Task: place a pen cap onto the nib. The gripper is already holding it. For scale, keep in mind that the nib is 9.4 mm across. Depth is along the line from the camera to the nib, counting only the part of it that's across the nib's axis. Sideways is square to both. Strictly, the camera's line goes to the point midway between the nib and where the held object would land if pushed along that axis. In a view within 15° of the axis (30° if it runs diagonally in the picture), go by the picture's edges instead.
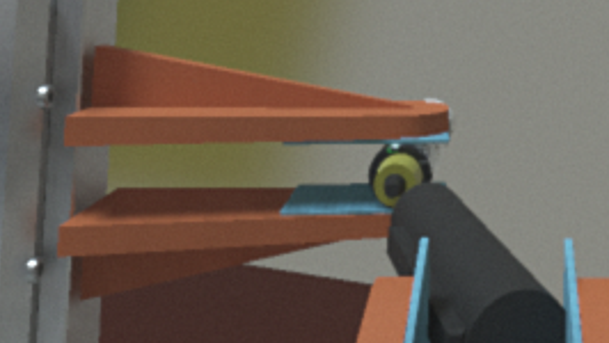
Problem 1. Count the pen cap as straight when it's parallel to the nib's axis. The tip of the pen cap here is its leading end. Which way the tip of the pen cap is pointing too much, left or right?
It points too much to the left.
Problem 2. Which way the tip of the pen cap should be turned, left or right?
It should be turned to the right.
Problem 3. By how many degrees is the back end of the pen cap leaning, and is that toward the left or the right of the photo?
15°, toward the right.
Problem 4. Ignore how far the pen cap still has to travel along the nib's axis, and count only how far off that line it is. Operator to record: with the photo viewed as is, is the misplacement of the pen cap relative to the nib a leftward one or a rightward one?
Rightward
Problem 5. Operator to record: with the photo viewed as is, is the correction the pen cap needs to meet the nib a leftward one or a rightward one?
Leftward
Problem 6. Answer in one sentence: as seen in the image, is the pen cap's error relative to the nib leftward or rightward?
Its error is rightward.
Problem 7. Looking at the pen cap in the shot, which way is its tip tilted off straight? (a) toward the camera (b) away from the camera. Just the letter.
b
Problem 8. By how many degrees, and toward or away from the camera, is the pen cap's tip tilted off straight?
8 degrees, away from the camera.
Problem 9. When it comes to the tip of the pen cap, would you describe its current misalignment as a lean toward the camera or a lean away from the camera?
Away
